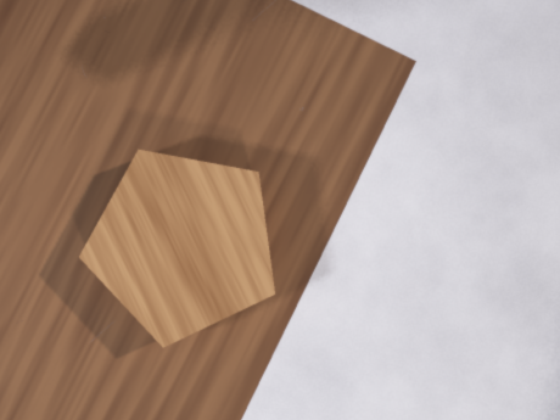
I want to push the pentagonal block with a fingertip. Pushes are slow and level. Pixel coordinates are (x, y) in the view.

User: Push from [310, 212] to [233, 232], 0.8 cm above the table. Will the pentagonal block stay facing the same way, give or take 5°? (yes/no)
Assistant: yes
